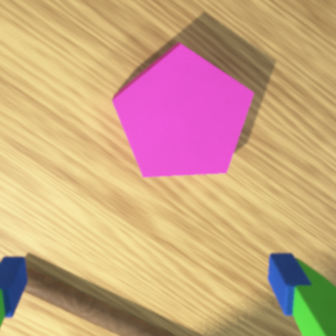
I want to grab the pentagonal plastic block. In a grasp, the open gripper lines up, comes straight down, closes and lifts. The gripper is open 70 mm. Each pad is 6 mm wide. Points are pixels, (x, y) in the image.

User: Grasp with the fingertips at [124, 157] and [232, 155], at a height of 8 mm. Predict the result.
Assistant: It's held firmly, and lifts cleanly.
